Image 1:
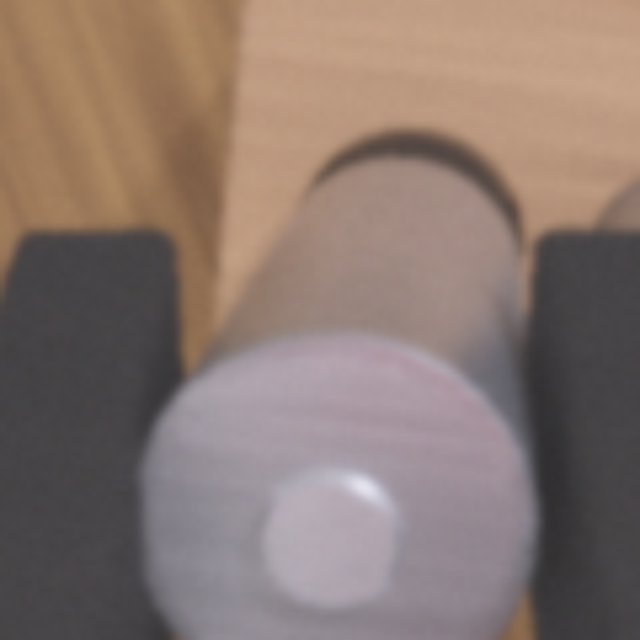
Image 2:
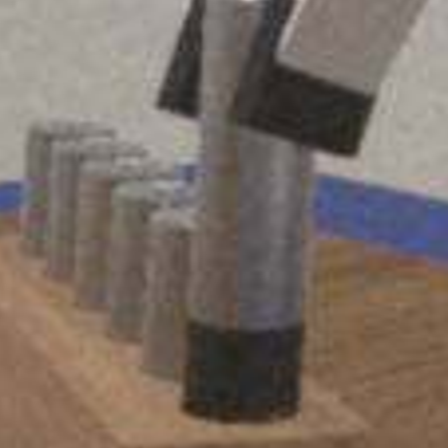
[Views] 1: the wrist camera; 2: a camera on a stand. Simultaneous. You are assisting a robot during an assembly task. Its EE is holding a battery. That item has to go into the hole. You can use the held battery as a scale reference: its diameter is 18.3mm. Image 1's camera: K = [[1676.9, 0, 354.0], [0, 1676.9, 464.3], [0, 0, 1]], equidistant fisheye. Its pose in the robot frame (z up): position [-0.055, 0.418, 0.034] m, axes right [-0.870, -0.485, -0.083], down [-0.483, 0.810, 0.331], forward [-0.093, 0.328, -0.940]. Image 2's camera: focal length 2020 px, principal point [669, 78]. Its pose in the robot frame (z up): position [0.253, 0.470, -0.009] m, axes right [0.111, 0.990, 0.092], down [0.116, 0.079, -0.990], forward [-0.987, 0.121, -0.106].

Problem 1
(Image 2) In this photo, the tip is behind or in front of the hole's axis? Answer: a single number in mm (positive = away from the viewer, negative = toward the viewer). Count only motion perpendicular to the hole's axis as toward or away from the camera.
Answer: 0
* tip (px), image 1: [406, 244]
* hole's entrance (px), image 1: [410, 240]
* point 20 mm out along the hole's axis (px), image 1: [395, 297]
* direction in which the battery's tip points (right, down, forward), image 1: [0.08, -0.32, 0.94]
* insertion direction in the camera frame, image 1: [0.08, -0.33, 0.94]
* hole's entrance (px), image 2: [240, 407]
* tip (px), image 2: [241, 400]
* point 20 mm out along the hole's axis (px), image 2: [249, 284]
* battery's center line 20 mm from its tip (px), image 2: [249, 277]
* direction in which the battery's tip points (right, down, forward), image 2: [-0.08, 0.99, 0.11]
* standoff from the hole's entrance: 1 mm
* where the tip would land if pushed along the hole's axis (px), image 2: [241, 408]
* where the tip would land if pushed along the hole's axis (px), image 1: [407, 240]
